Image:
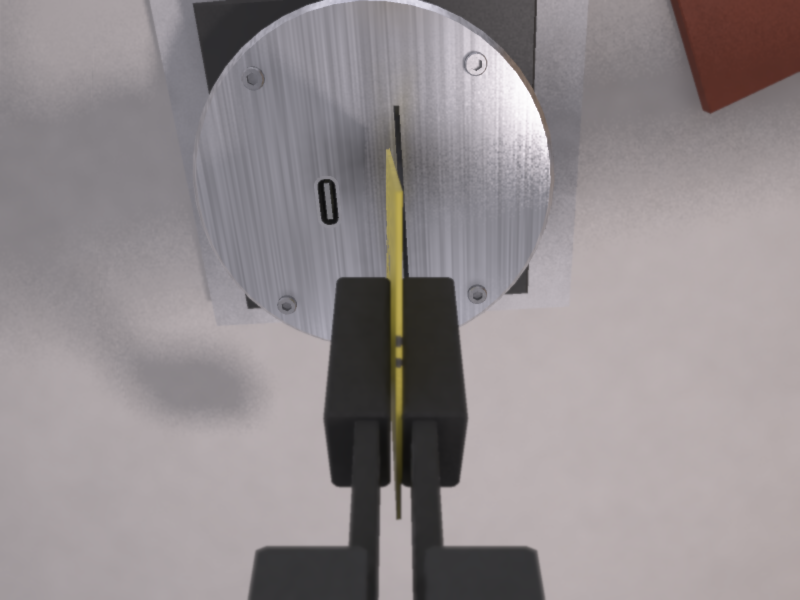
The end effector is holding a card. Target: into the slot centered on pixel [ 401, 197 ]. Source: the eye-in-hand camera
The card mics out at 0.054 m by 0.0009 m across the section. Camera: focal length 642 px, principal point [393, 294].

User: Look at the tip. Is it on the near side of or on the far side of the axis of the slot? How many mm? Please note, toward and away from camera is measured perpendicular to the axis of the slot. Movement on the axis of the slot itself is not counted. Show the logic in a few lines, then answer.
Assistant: Tip at [388, 246], slot at [401, 197]
Gap along the axis ≈ 20.7 mm
Pushed straight in, it lands at [388, 221]
Its miss has a component of 23.8 px to the far side
Scale that way ≈ 3.12 px/mm
Offset = 23.8 / 3.12 = 7.6 mm
Answer: far side, 7.6 mm
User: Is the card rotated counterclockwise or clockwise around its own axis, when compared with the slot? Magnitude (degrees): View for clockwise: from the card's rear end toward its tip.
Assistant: clockwise, 4°
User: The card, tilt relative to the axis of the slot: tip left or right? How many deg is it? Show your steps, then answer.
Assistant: Tip at [388, 246]
50 mm back along its center line: [392, 299]
If it were straight, that would be at [386, 333]
The difference has a component of 6.9 px right
At about 4.8 px/mm, that's 6.9 / 4.8 = 1.4 mm
Its rear end leans asin(1.4 / 50) = 2° that way, so its tip points left
Answer: left, 2°
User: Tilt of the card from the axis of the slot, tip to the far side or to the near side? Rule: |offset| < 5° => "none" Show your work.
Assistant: If it were straight, the card would be seen about 21° from end-on
It's seen about 13° from end-on
Its rear end leans 21 - 13 = 8° to the near side, so its tip points to the far side
Answer: far side
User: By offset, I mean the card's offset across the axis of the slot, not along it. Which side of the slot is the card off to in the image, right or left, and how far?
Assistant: Left, 4.1 mm
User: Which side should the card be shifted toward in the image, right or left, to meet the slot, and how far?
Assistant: Right, 4.1 mm
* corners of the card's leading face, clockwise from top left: [385, 153], [389, 153], [389, 331], [386, 332]
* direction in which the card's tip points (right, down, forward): [-0.03, -0.29, 0.96]
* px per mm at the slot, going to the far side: 3.2
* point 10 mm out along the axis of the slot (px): [402, 208]
